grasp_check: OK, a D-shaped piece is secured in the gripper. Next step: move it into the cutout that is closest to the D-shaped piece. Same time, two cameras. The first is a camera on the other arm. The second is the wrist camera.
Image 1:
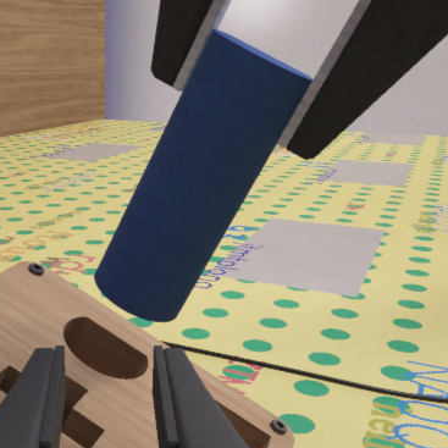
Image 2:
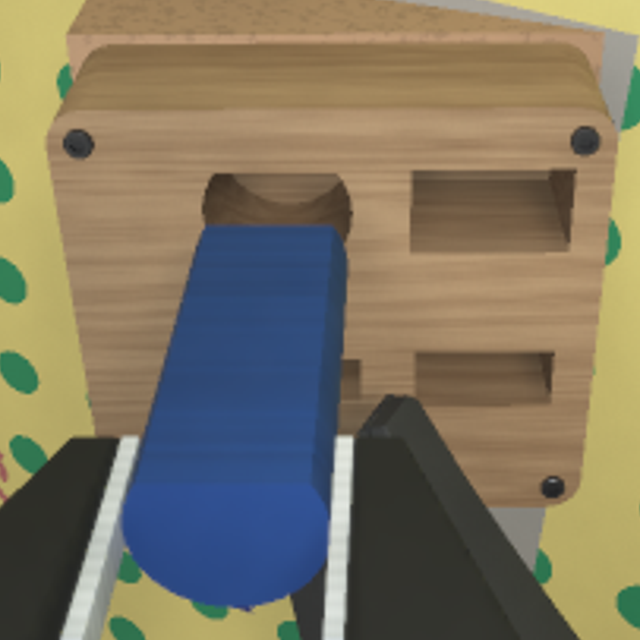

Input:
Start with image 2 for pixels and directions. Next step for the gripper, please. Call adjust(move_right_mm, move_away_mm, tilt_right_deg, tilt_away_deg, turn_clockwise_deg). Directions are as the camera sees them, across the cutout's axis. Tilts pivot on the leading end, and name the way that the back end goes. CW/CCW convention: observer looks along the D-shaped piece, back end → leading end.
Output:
adjust(-0.2, 0.5, 1, 1, 0)
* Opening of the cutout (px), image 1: (106,346)
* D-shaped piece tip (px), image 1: (136,293)
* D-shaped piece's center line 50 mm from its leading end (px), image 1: (232,111)
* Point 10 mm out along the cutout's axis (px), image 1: (121,318)
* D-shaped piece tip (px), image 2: (271,265)
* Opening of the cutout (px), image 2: (277,213)
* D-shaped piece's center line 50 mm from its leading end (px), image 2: (238,461)
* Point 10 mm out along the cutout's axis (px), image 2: (273,242)
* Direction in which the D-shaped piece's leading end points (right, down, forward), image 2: [0.00, -0.56, 0.83]
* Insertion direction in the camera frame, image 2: [-0.02, -0.58, 0.82]
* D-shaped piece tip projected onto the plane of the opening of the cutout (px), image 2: (278,211)
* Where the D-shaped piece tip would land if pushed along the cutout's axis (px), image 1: (107,346)
